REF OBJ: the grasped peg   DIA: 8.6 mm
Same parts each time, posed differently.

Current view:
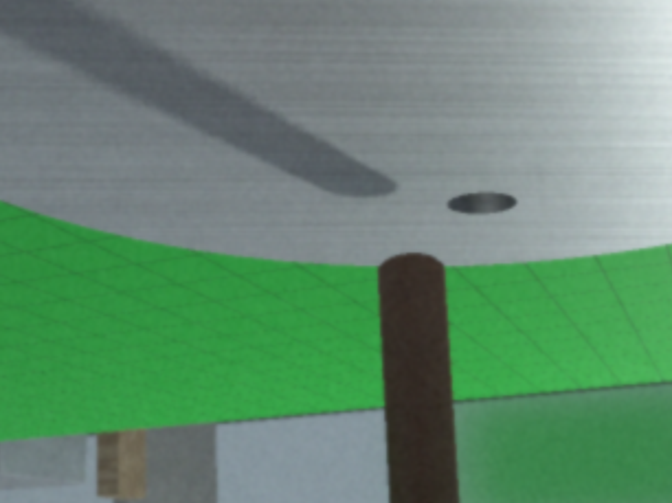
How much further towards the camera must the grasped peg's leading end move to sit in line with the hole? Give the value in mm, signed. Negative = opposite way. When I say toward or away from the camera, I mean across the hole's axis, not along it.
1.6

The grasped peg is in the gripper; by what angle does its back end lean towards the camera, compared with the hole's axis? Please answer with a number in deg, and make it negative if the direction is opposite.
6

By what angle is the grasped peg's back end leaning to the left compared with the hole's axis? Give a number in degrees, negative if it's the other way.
-2

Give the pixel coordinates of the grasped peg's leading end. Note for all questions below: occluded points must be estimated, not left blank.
(410, 262)

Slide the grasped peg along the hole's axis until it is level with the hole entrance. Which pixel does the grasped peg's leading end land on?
(409, 209)

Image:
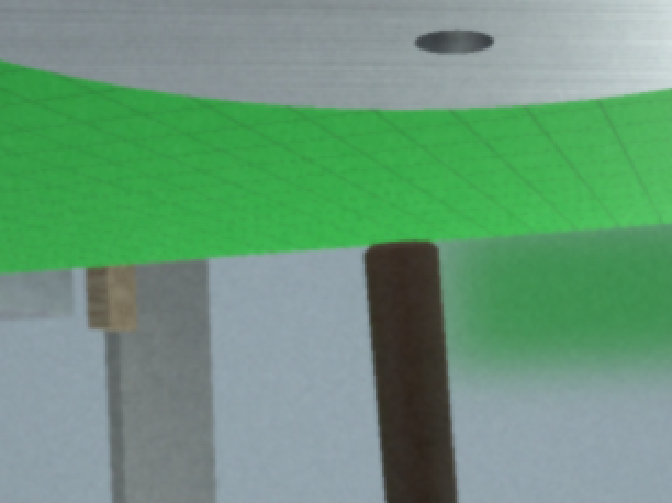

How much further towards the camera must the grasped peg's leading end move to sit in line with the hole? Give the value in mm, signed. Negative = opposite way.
-0.2

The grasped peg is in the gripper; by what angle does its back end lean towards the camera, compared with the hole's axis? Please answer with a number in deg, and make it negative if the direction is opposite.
0

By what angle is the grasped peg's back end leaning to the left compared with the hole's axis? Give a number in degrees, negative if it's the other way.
-4

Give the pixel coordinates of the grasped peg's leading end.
(400, 243)

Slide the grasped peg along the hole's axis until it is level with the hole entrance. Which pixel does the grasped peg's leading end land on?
(396, 42)

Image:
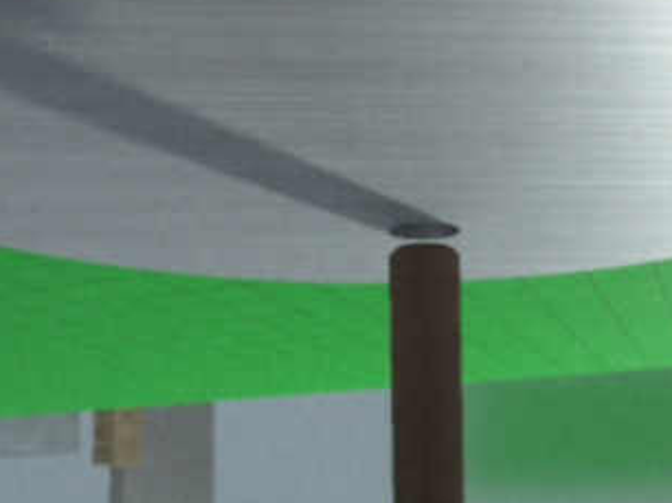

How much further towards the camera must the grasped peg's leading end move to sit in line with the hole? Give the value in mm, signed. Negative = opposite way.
-0.1

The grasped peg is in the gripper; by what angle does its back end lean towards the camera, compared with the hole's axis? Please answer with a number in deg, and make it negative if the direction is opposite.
0

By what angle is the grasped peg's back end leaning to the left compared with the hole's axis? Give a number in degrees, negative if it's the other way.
0

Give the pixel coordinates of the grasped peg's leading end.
(424, 249)

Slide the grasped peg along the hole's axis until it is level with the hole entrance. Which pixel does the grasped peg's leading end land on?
(424, 231)

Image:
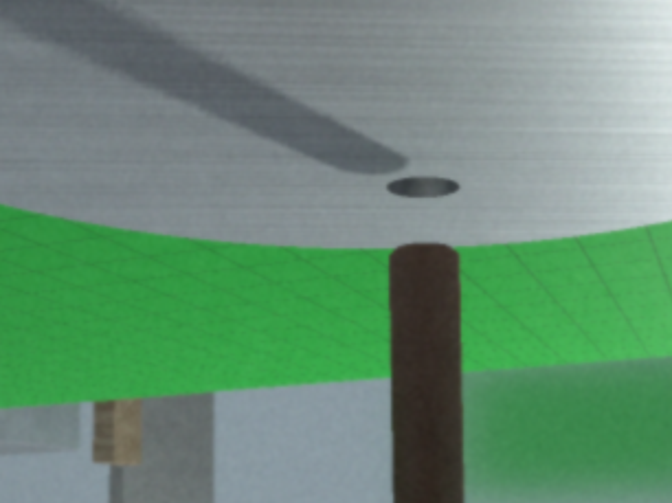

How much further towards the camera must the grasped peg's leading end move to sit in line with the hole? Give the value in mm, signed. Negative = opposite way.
0.0

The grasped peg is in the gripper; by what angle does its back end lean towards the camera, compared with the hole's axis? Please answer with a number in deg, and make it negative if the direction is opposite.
0

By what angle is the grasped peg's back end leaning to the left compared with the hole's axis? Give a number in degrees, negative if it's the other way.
0

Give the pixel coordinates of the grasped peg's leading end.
(424, 249)

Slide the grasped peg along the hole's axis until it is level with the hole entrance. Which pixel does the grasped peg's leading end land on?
(423, 187)

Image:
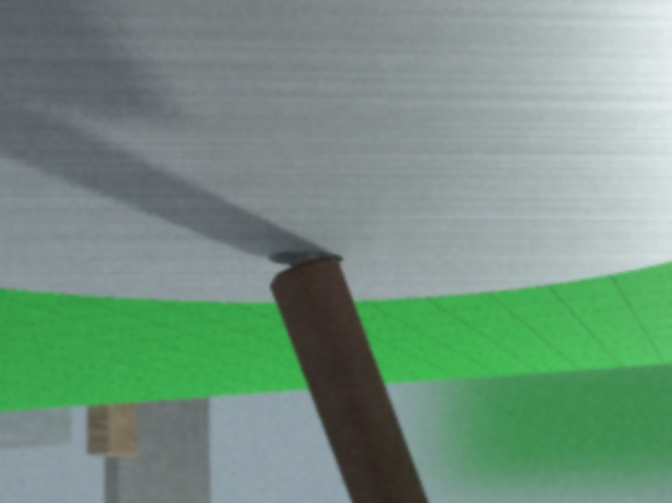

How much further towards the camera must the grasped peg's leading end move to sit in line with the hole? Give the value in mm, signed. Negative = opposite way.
-1.3

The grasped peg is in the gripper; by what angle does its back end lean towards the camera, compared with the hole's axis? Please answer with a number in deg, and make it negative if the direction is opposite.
0

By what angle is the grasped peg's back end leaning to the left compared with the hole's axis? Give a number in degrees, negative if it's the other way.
-20

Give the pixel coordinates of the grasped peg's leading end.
(302, 267)

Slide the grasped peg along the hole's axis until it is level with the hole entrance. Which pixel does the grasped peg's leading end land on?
(301, 256)

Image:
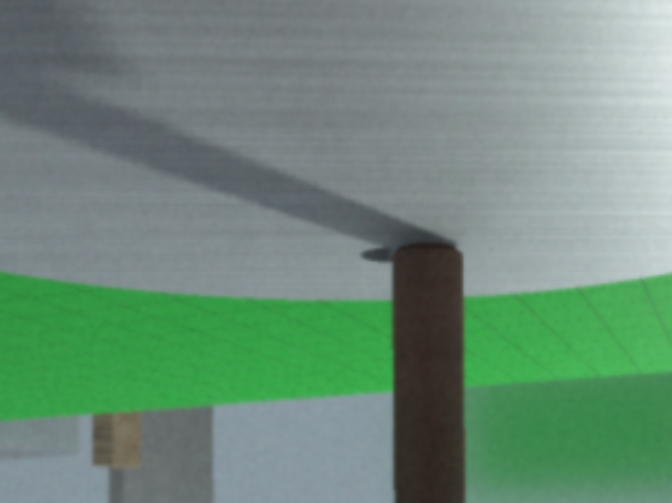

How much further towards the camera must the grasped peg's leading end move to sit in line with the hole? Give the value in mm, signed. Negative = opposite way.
-3.9

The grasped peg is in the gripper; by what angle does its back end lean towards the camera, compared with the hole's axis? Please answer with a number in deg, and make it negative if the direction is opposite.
0

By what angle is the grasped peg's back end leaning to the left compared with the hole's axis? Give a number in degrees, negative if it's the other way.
1

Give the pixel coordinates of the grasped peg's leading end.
(427, 249)

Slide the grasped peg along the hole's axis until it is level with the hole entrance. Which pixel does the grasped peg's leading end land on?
(427, 247)

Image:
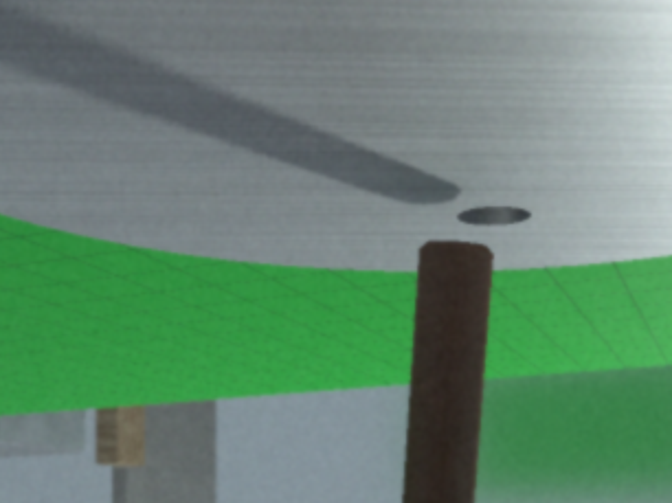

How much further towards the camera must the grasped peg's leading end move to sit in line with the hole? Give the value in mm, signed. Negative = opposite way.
-4.7

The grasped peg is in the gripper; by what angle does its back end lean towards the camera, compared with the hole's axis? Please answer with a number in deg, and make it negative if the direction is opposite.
-7

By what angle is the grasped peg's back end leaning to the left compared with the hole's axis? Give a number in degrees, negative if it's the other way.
5

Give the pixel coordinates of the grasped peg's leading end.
(456, 244)

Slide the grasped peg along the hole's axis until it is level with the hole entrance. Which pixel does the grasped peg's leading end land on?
(456, 206)

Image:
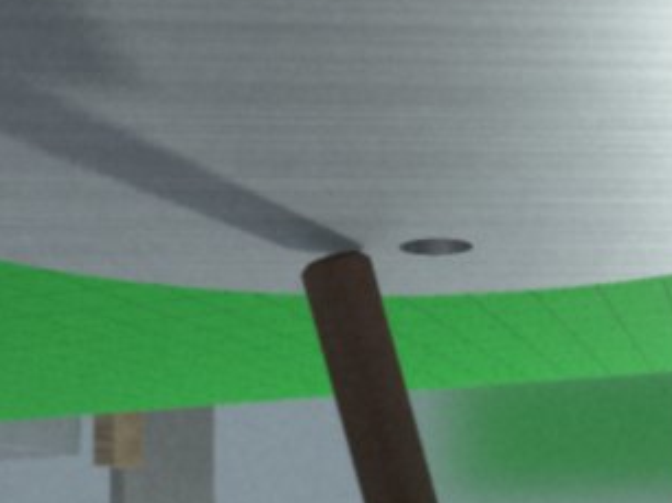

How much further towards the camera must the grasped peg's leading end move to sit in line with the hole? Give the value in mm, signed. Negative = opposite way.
1.0

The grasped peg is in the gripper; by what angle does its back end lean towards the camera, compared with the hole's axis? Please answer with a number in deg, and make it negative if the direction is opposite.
0

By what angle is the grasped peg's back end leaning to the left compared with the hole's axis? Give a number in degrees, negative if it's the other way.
-14

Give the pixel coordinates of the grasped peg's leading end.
(334, 260)

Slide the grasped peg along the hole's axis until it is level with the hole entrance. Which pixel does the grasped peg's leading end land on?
(334, 249)
